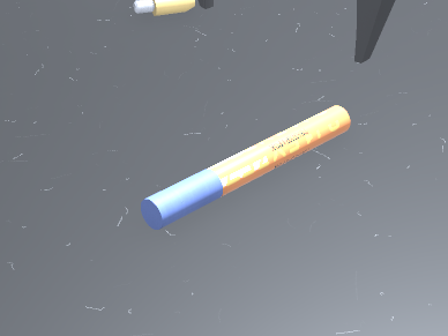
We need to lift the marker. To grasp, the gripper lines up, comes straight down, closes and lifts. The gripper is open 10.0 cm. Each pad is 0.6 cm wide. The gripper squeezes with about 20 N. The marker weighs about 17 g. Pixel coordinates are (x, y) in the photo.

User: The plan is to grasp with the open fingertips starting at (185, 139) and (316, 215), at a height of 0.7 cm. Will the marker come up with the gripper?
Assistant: Yes
